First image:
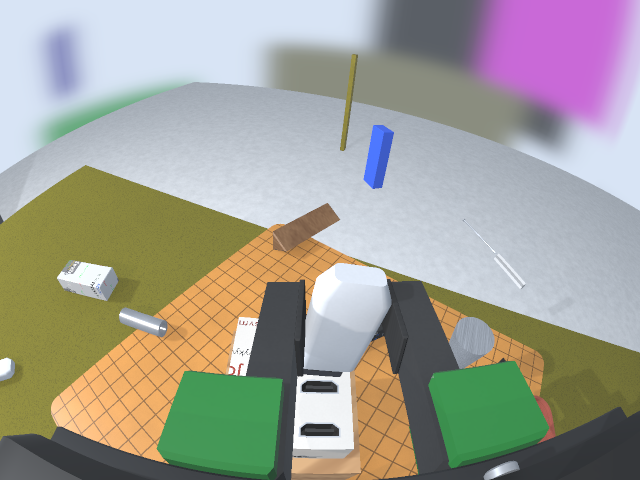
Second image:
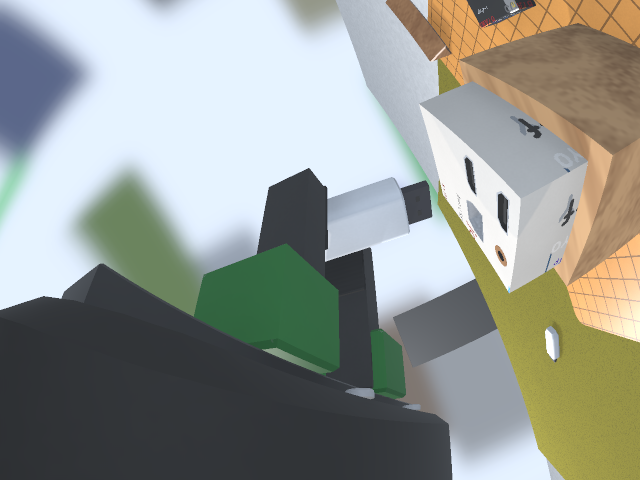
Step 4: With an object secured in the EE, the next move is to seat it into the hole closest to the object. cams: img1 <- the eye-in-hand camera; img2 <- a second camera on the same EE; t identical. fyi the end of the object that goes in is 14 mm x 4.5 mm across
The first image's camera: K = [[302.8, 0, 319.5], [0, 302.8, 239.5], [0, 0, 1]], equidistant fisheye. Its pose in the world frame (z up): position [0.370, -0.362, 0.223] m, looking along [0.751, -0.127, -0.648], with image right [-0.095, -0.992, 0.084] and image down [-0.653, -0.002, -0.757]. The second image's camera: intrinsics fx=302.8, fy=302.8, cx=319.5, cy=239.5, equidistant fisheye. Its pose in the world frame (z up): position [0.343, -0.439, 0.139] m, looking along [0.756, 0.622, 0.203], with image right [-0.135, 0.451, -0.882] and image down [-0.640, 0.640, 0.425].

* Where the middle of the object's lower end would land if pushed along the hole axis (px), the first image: x=317, y=386
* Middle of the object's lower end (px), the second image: x=428, y=197

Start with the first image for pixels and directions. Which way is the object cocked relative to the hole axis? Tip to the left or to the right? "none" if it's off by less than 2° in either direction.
Left
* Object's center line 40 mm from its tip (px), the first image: x=350, y=300
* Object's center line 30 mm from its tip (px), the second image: x=340, y=226
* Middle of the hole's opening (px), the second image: x=470, y=174
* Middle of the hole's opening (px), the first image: x=319, y=386

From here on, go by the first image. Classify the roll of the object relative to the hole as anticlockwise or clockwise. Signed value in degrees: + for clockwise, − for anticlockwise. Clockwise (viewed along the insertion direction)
0
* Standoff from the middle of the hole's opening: 16 mm
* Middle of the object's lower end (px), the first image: x=320, y=370
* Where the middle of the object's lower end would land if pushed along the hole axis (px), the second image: x=470, y=176

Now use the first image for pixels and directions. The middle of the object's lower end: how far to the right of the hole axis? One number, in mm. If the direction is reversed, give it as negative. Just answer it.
-1

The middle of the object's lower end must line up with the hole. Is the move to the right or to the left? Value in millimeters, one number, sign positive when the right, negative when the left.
1
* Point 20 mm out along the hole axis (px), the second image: x=417, y=200
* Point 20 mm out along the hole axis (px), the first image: x=324, y=366

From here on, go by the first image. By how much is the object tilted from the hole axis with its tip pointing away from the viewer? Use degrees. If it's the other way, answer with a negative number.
-5

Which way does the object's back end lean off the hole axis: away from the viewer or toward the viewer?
Away
